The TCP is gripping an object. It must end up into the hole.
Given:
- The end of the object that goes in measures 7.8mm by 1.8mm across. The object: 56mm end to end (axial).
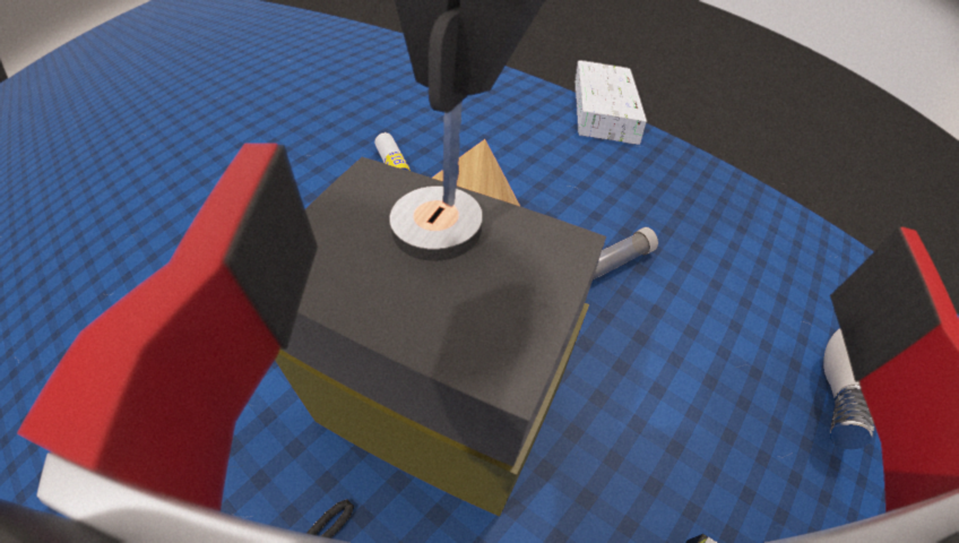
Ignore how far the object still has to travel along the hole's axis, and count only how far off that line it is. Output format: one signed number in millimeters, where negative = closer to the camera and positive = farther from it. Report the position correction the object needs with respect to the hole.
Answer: 4
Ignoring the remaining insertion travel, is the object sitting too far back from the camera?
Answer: No.
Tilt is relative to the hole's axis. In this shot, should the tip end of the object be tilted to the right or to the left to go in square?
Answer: It should be tilted to the right.
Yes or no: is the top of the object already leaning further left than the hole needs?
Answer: no
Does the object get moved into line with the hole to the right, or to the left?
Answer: left
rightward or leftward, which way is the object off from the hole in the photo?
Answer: rightward
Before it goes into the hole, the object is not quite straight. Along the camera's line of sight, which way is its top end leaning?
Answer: Away from the camera
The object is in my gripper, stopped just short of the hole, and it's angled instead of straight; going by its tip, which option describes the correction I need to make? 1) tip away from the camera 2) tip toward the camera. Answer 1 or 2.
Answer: 1
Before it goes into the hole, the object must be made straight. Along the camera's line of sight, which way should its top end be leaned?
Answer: Toward the camera
